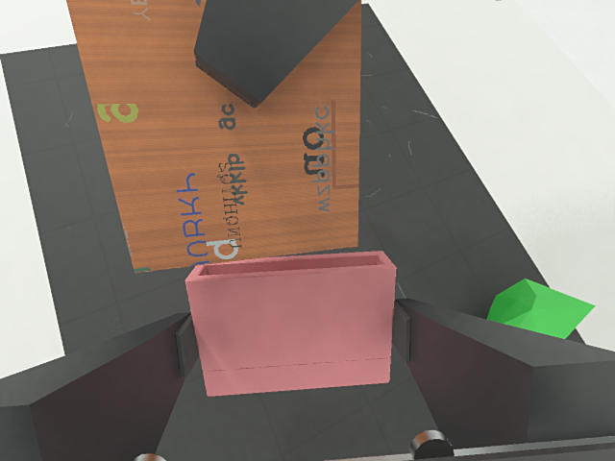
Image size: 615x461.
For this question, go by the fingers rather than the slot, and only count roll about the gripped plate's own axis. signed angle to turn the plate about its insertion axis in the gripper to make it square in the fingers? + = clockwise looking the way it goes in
-5°

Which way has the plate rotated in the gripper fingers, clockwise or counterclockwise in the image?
Clockwise

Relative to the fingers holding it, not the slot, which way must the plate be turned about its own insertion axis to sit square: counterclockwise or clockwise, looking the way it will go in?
Counterclockwise

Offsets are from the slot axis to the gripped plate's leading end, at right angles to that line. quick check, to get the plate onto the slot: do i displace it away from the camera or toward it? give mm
away from the camera, 11.7 mm

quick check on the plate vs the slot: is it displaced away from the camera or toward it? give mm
toward the camera, 11.7 mm

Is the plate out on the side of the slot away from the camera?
No

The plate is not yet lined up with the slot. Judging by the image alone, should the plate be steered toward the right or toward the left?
Toward the right

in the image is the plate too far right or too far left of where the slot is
too far left

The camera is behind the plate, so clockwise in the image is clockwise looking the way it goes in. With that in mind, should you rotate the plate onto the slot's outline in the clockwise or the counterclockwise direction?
Rotate it in the clockwise direction.

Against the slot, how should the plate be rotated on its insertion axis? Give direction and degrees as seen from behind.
Clockwise 9°
